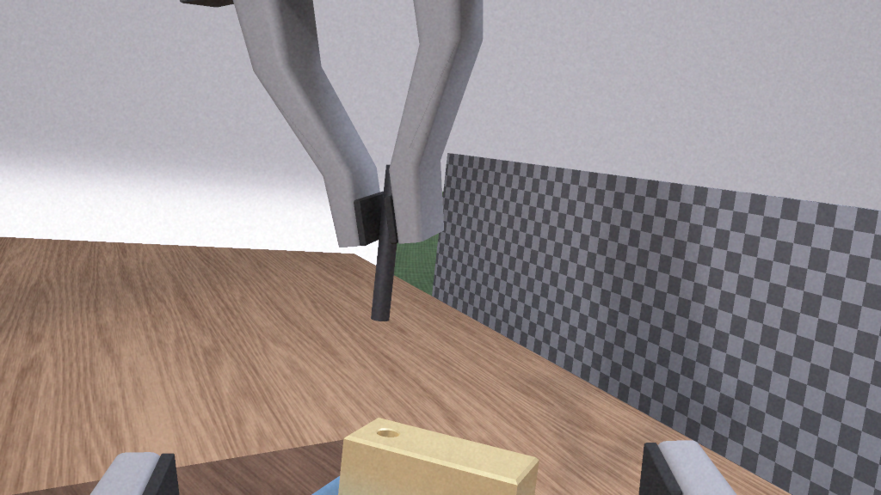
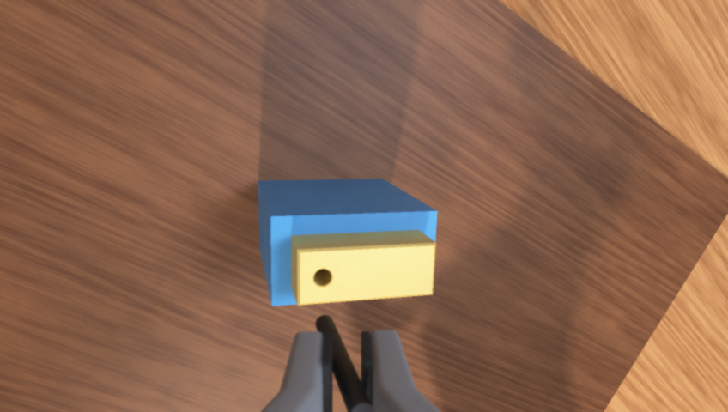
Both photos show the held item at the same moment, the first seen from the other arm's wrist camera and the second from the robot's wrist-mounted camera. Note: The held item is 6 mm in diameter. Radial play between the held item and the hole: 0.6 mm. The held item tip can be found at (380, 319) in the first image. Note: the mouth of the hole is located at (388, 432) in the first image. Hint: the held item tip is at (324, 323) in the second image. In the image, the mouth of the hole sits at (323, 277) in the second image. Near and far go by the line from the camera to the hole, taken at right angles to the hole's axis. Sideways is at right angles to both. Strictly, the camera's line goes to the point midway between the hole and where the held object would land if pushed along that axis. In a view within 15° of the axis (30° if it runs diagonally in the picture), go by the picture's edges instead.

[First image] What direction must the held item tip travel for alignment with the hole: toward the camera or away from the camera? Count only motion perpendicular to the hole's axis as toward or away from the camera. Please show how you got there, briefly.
The first image: tip at (380, 319), hole at (388, 432)
The second image: tip at (324, 323), hole at (323, 277)
Let g be the gap along the axis, d the offset away from the first image's camera, and s the offset to the right in the first image
s ≈ -6.4 mm
In the first image it looks 35.6 mm out along the axis: 0.94 g + 0.35 d = 35.6
In the second image it looks 13.5 mm out along the axis: 0.39 g - 0.92 d + 0.01 s = 13.5
Solving: g = 37.5 mm, d = 1.1 mm
=> toward
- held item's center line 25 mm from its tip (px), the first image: (387, 243)
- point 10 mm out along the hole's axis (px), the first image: (391, 403)
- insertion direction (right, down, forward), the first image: [-0.11, 0.99, 0.13]
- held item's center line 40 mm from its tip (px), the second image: (352, 390)
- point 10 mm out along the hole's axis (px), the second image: (327, 286)
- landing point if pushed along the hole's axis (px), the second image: (307, 282)
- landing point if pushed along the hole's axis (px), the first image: (368, 429)
